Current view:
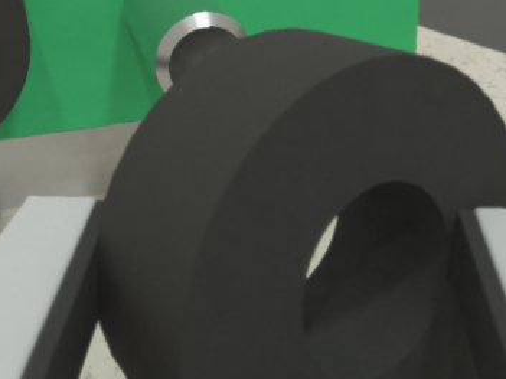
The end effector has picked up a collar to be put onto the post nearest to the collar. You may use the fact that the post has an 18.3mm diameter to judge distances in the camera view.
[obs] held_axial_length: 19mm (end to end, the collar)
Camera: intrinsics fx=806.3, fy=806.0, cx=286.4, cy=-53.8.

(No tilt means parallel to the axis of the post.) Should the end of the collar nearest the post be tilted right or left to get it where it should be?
right

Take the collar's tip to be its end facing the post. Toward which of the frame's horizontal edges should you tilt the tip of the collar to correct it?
Toward the top edge

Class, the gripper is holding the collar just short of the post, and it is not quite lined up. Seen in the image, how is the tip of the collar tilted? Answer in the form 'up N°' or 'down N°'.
down 7°

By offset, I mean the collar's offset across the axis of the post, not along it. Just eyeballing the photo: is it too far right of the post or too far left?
It's too far left.

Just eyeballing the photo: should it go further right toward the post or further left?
It should go further right.
